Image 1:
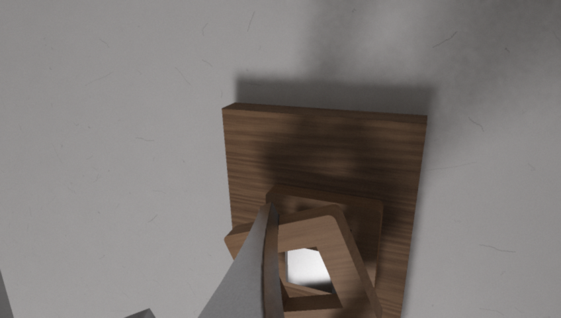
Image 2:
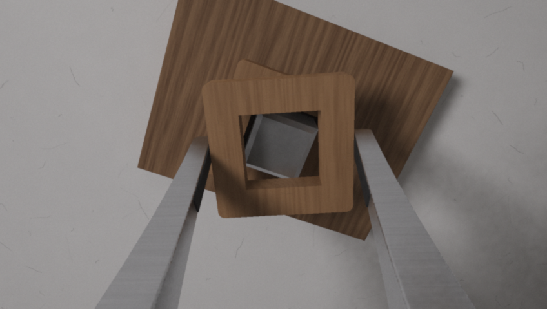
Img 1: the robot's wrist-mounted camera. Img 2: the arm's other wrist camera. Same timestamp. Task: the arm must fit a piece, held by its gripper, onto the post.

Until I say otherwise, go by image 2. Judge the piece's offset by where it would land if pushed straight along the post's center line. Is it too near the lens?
Yes
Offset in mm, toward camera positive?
1.8 mm
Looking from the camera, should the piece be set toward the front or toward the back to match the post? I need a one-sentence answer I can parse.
It should be set toward the back.
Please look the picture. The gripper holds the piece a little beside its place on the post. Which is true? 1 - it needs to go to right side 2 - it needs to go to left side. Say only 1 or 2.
2
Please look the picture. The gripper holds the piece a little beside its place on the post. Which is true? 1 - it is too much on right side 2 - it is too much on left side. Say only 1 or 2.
1
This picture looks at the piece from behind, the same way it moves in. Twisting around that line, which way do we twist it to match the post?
Clockwise.
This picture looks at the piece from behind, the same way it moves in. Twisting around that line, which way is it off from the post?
Counterclockwise.
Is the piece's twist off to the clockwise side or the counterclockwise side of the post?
counterclockwise
